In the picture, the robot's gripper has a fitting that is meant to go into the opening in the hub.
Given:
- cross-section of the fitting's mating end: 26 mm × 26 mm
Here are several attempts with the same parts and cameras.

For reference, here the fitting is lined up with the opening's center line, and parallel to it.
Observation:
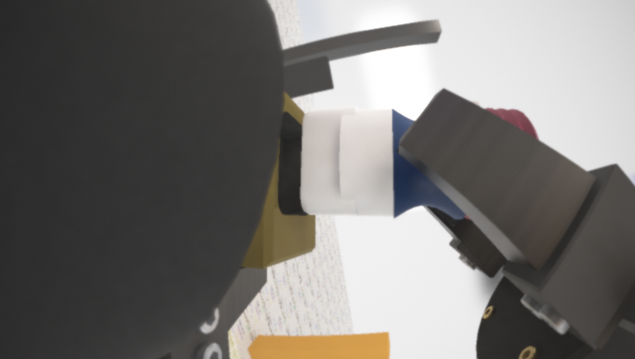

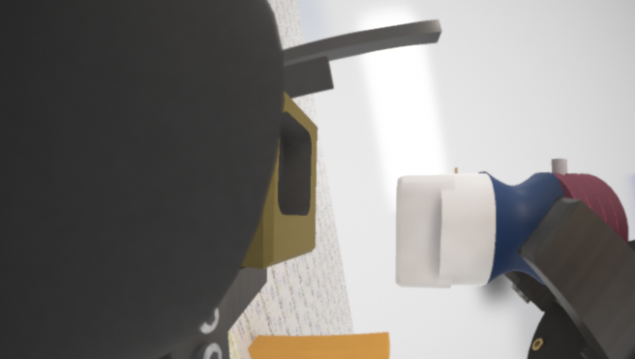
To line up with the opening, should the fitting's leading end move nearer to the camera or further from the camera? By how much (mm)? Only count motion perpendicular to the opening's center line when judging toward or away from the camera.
1 mm further
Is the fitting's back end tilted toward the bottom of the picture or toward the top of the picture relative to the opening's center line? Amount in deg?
0 deg
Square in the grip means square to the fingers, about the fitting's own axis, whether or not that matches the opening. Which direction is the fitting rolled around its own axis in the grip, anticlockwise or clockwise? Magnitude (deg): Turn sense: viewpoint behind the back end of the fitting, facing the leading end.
0 deg
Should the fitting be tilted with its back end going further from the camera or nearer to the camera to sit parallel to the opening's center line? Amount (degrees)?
5 deg further
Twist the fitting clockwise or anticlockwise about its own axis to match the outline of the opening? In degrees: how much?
7 deg clockwise
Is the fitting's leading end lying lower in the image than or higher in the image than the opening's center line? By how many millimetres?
16 mm lower
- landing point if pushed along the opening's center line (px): [296, 224]
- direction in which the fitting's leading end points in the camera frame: [-0.95, 0.00, 0.32]

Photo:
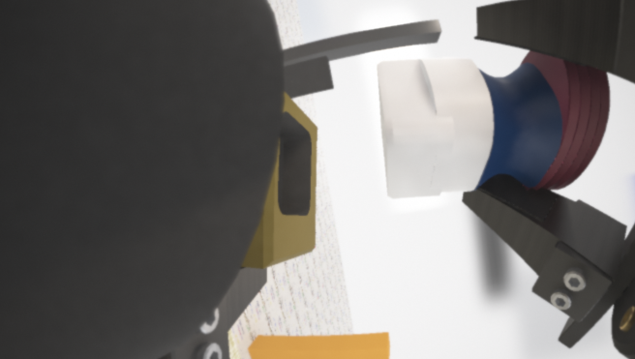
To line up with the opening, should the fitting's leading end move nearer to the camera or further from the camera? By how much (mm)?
8 mm further
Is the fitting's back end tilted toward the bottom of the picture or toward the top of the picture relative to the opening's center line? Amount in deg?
3 deg up
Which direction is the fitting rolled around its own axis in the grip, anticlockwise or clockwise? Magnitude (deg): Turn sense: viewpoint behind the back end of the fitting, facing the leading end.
21 deg anticlockwise
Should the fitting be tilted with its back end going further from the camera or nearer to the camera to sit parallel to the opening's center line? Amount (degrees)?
5 deg nearer
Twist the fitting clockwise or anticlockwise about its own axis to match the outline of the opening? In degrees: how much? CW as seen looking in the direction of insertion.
27 deg anticlockwise
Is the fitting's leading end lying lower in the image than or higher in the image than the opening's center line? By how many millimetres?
9 mm higher
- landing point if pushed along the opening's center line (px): [285, 135]
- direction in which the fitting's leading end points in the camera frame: [-0.98, 0.06, 0.17]

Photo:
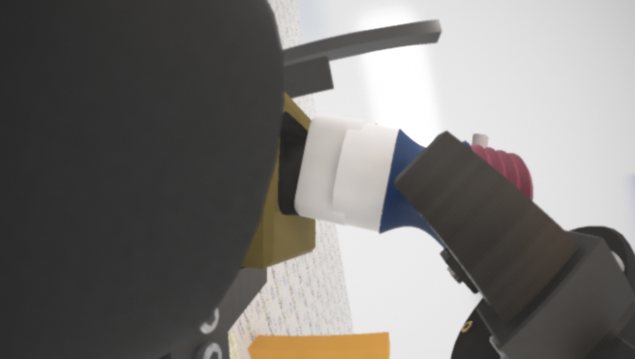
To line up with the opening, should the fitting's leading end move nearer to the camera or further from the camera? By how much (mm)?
2 mm nearer
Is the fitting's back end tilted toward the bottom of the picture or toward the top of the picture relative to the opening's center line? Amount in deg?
11 deg down
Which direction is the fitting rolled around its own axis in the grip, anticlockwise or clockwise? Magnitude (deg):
0 deg
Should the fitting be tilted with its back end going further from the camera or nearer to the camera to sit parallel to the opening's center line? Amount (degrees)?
2 deg further
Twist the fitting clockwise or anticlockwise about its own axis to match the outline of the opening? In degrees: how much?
4 deg clockwise
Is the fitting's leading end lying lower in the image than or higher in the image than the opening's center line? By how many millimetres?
0 mm
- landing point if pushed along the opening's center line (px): [299, 168]
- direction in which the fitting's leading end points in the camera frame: [-0.95, -0.20, 0.24]

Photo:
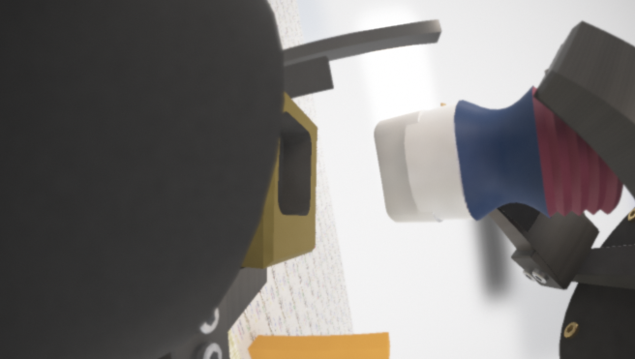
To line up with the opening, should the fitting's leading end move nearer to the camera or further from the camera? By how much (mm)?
4 mm nearer
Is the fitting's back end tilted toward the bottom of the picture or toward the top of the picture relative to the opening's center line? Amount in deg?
7 deg up
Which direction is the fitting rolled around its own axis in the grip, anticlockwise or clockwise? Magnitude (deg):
21 deg anticlockwise
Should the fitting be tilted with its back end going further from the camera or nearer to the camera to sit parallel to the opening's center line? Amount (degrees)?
32 deg further
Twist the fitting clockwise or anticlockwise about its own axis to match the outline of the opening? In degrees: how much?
13 deg clockwise
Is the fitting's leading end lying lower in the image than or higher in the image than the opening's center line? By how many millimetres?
1 mm lower
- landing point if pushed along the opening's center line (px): [301, 169]
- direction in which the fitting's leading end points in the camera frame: [-0.70, 0.05, 0.71]

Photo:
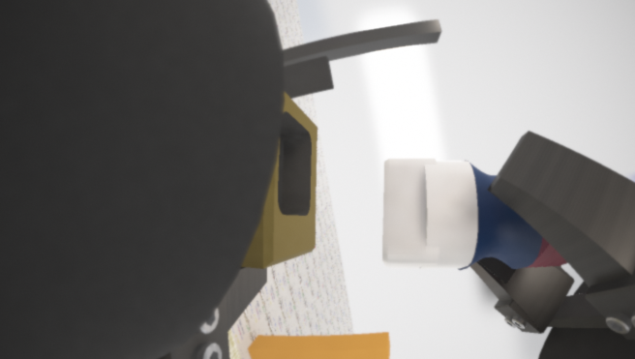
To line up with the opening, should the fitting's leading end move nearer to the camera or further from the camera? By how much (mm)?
2 mm nearer
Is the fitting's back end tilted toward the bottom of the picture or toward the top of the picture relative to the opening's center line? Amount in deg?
0 deg
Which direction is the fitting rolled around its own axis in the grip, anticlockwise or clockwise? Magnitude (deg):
4 deg anticlockwise
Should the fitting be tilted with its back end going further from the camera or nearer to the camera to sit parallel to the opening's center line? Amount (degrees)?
0 deg
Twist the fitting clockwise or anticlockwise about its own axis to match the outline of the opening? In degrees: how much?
13 deg anticlockwise
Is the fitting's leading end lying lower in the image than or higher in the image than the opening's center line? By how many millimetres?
14 mm lower
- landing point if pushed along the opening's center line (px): [299, 216]
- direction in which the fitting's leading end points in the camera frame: [-0.97, 0.00, 0.23]

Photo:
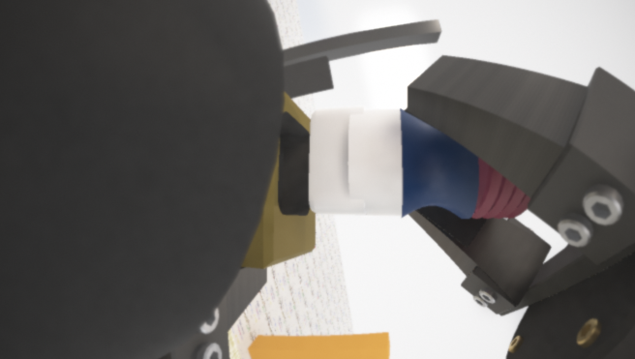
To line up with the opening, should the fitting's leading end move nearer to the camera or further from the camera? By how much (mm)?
0 mm
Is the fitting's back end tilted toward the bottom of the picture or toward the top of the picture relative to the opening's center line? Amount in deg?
0 deg
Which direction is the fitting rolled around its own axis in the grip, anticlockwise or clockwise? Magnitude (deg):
25 deg anticlockwise
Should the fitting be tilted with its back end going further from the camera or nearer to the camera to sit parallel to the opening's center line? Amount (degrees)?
0 deg
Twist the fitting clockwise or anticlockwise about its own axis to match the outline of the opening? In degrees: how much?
0 deg
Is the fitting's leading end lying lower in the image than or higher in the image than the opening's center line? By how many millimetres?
0 mm
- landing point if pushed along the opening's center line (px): [297, 167]
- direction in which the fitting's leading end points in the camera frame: [-0.97, 0.00, 0.23]
